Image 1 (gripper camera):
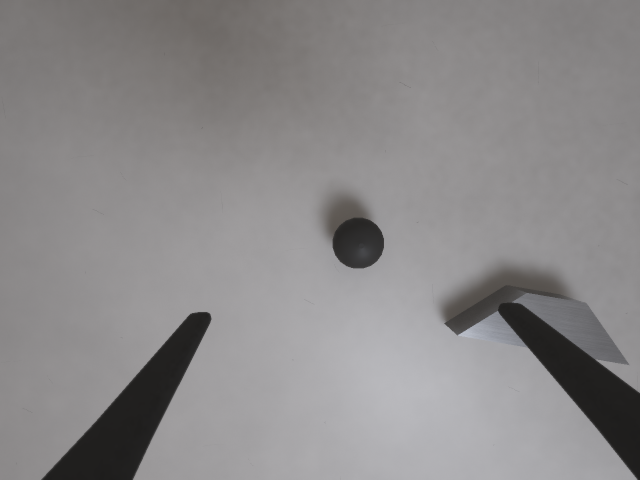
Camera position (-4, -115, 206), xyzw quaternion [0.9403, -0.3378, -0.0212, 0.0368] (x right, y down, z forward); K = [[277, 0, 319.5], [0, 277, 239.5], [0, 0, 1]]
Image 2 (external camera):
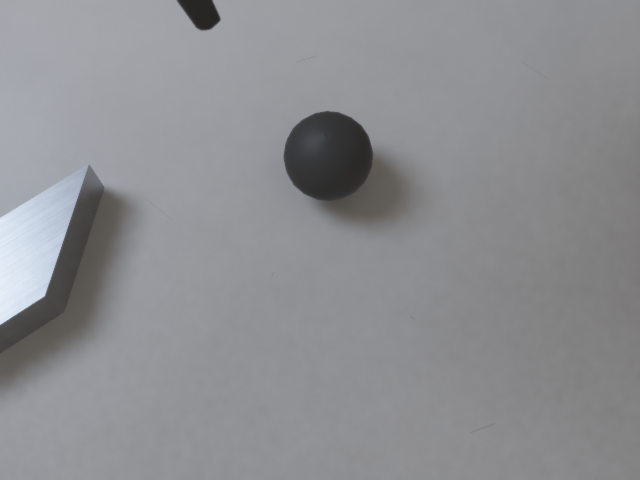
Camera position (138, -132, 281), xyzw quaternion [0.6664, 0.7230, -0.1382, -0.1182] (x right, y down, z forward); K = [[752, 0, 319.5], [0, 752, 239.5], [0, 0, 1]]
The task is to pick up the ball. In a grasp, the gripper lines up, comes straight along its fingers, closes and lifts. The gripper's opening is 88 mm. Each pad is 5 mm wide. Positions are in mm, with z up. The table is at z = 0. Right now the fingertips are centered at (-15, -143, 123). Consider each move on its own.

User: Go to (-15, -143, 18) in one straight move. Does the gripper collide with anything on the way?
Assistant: No

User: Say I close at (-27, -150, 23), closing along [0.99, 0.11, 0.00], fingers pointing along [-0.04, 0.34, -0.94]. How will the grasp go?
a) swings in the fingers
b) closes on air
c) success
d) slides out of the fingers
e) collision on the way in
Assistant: e

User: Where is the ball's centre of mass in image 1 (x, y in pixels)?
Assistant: (358, 243)
